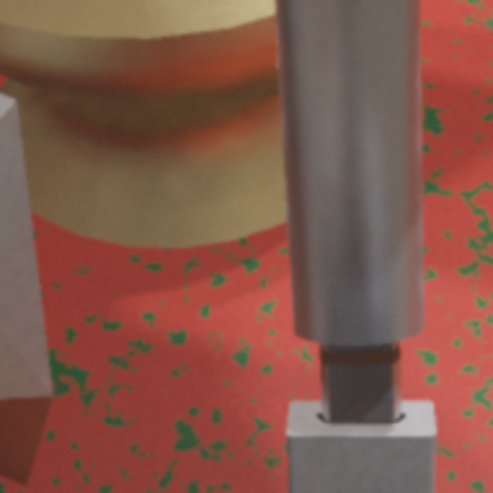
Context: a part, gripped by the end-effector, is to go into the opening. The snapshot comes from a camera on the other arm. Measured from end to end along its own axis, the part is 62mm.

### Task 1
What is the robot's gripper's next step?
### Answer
Move the part 2 mm farther from the camera. Then push it straight in.
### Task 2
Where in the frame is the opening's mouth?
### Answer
[361, 418]
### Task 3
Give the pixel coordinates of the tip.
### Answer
[362, 419]
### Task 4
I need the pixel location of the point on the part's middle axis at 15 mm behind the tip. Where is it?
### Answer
[353, 180]
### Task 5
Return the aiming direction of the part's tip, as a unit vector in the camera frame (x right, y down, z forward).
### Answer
[0.03, 0.88, 0.47]
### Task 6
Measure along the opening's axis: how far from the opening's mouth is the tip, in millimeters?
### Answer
1 mm
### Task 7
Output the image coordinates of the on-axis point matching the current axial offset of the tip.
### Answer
[361, 404]
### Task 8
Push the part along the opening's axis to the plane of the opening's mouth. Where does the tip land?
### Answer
[362, 432]
